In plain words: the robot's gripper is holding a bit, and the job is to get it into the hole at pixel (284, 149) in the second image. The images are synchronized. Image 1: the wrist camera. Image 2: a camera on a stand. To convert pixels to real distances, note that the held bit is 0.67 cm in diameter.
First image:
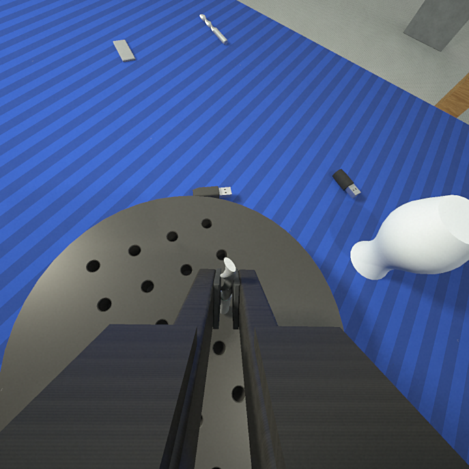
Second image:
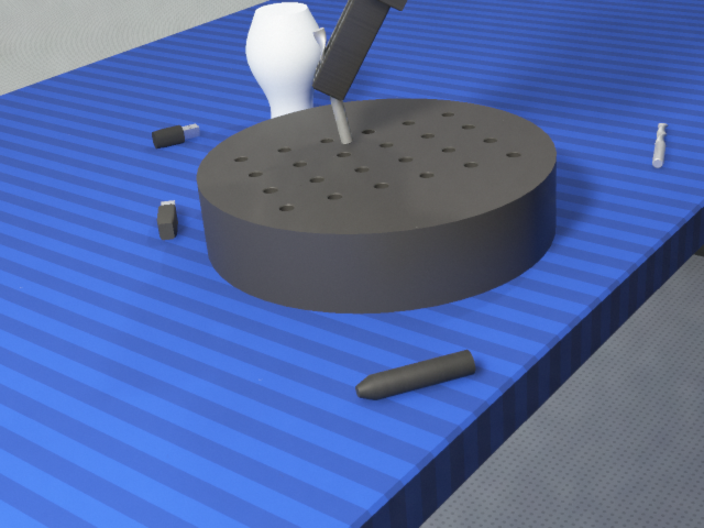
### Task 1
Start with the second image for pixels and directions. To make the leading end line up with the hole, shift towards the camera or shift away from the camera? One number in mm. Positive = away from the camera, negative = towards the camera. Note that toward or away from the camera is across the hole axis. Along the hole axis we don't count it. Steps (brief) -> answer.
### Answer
The second image: leading end at (347, 142), hole at (284, 149)
The first image: leading end at (223, 308), hole at (222, 254)
Let g be the gap along the axis, d the offset away from the second image's camera, and s the offset to the right in the second image
s ≈ 35.9 mm
In the second image it looks 0.3 mm out along the axis: 0.94 g + 0.35 d - 0.01 s = 0.3
In the first image it looks 10.4 mm across the axis (right is positive): 0.93 d + 0.38 s = 10.4
Solving: g = 2.0 mm, d = -3.5 mm
Final answer: 3.5
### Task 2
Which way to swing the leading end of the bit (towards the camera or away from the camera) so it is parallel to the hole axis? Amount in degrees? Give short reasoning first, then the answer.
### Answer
If it were straight, the bit would be seen about 69° from end-on
It's seen about 67° from end-on
Its upper end leans 69 - 67 = 2° towards the camera, so its leading end points away from the camera
Final answer: 2° towards
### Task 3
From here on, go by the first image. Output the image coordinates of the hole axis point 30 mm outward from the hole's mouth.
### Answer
(226, 238)
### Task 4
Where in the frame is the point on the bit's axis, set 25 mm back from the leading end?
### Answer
(225, 297)
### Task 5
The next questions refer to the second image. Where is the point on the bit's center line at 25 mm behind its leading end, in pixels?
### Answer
(337, 101)
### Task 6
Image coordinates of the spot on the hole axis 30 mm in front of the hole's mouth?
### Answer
(279, 99)
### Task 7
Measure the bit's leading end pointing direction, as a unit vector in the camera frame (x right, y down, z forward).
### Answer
[0.23, 0.84, 0.49]
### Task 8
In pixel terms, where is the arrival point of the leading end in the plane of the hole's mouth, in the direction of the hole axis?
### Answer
(347, 145)
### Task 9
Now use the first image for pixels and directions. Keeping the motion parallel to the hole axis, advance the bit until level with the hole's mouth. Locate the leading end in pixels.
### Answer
(223, 309)
